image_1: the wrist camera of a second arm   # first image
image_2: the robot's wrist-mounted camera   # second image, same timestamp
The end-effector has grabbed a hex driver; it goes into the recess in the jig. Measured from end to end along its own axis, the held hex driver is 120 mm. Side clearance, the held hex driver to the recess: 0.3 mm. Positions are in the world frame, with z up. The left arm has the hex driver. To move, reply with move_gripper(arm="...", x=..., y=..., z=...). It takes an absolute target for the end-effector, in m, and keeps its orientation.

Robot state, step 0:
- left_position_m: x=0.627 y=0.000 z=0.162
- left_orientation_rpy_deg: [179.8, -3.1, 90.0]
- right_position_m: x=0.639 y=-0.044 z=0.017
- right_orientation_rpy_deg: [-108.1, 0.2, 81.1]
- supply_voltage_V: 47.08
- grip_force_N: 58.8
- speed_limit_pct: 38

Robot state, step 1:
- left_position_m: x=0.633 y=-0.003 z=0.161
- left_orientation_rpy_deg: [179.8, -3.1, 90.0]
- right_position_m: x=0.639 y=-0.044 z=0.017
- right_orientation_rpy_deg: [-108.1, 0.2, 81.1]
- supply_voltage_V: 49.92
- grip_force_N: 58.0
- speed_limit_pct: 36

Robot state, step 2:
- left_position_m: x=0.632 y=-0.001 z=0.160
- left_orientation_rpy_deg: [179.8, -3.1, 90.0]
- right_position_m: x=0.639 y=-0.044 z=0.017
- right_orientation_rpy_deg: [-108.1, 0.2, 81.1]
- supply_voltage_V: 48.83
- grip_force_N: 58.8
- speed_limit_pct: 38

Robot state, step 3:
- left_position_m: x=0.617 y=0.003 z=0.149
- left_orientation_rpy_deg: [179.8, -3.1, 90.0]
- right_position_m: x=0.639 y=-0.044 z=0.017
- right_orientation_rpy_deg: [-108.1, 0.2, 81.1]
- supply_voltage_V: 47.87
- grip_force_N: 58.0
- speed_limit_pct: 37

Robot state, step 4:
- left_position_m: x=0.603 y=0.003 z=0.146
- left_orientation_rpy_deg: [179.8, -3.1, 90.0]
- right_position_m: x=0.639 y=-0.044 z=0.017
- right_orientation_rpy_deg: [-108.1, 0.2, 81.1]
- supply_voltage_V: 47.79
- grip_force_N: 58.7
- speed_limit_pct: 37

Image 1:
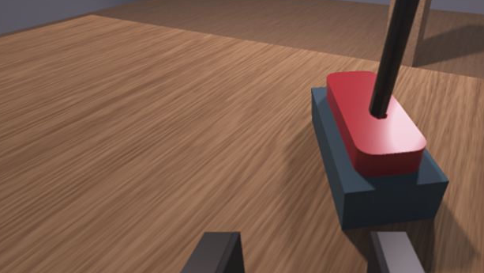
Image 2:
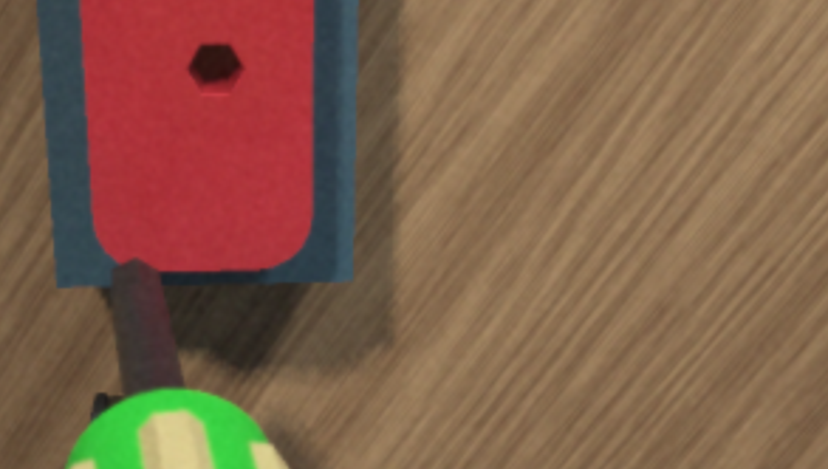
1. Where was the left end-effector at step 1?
x=0.633 y=-0.003 z=0.161

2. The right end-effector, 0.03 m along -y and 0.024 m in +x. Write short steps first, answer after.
Now at x=0.639 y=-0.044 z=0.017
Move by x=0.024 y=-0.030 z=0.000
x: 0.639 + 0.024 = 0.663
y: -0.044 - 0.030 = -0.074
z: 0.017 + 0.000 = 0.017
Final answer: move_gripper(arm="right", x=0.663, y=-0.074, z=0.017)

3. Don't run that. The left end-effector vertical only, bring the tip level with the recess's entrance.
move_gripper(arm="left", x=0.603, y=0.003, z=0.129)
